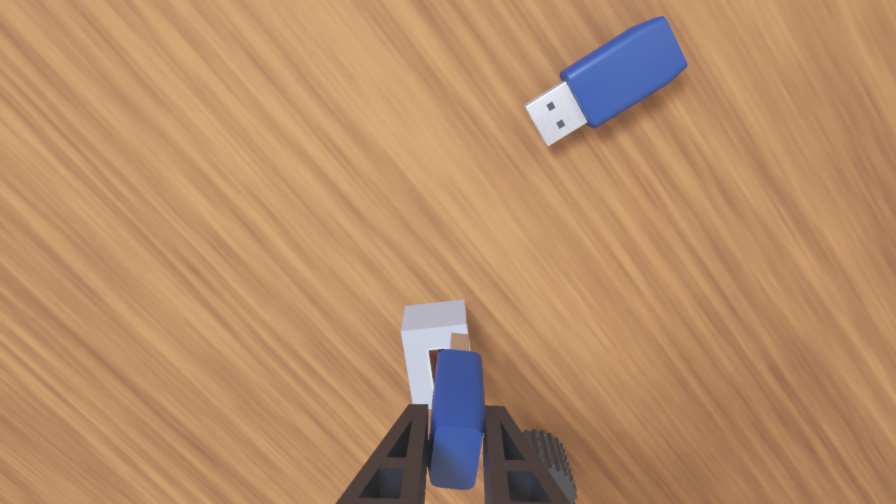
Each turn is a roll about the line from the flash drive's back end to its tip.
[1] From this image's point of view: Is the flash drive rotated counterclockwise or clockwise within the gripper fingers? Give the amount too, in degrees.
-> 6 degrees clockwise
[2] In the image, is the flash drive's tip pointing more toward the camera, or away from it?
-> Away
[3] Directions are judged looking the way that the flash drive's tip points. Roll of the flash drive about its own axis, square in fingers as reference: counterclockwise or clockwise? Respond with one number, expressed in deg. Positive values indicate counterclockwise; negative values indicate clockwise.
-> -6
